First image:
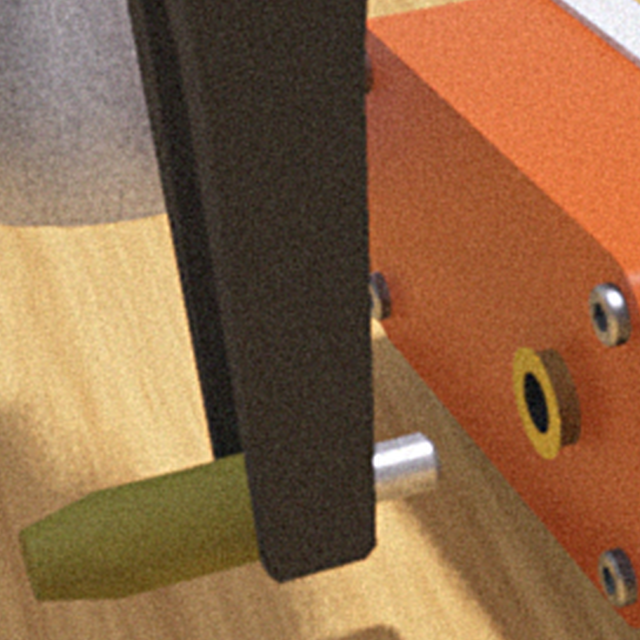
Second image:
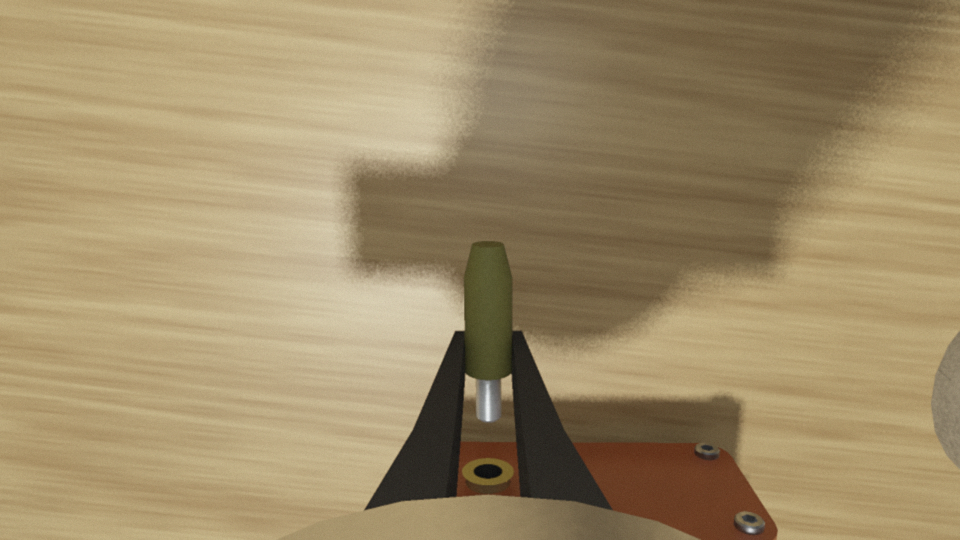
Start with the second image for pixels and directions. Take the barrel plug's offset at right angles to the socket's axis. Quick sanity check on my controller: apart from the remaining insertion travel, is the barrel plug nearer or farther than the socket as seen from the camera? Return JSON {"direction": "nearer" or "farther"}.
{"direction": "farther"}
